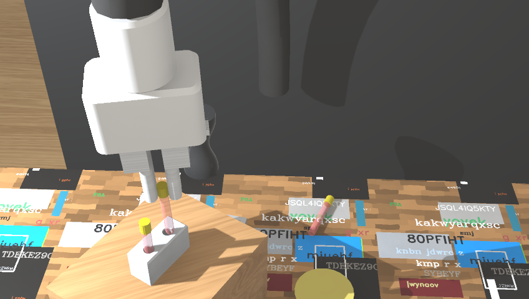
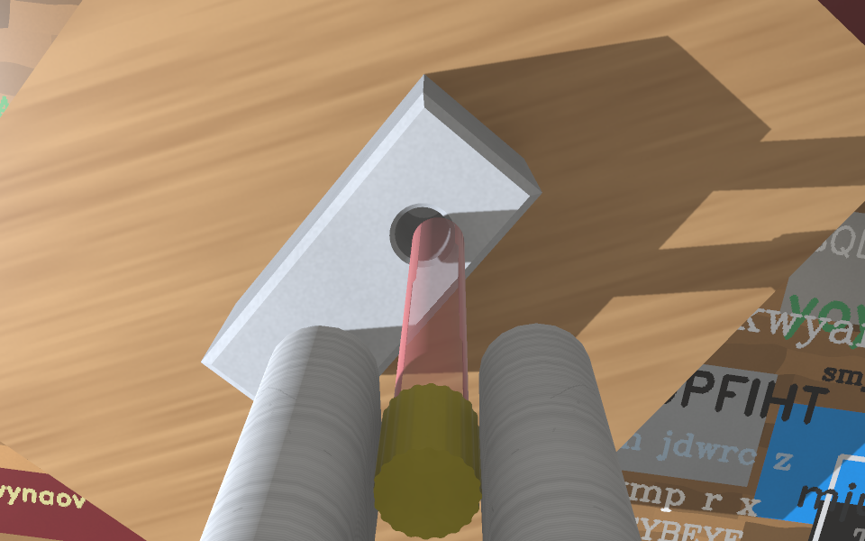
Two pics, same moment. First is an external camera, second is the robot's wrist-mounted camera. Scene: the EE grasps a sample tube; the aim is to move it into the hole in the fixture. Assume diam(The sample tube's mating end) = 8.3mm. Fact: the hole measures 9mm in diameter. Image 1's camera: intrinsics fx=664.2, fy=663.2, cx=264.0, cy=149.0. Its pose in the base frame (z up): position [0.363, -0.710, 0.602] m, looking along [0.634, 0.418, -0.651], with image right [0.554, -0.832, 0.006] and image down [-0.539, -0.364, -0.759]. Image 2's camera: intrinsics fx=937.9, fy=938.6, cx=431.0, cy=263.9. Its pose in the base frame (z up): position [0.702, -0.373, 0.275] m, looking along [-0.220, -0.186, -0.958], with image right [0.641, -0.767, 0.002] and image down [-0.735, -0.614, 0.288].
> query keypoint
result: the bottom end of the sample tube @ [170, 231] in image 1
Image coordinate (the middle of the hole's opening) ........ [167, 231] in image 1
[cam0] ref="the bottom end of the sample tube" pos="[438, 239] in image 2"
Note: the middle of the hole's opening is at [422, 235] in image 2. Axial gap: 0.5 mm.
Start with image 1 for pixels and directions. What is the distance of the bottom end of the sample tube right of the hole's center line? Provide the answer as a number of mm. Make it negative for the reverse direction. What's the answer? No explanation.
2.5
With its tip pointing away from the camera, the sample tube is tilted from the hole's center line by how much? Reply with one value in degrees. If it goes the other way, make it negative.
5
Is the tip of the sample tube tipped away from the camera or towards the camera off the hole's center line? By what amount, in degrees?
Away, 5°
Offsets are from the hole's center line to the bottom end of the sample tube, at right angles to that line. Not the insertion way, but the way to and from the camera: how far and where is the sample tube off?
0.8 mm too close to the camera
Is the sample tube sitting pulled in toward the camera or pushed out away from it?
Pulled in toward the camera, 0.8 mm.
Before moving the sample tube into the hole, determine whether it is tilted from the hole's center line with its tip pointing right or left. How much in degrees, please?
Right, 2°
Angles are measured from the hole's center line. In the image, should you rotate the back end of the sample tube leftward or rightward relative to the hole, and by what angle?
Rightward, 2°
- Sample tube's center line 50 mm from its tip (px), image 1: [164, 197]
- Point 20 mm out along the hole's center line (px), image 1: [165, 217]
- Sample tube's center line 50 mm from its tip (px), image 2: [431, 399]
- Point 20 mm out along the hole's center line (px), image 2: [421, 272]
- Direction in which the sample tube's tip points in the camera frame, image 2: [0.02, -0.38, 0.93]
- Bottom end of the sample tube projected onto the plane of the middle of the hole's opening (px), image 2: [438, 239]
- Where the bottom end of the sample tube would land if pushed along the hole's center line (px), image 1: [170, 231]
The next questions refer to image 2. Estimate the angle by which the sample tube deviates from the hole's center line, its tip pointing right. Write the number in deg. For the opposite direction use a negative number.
1
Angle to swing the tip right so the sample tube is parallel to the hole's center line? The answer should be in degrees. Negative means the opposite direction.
-1
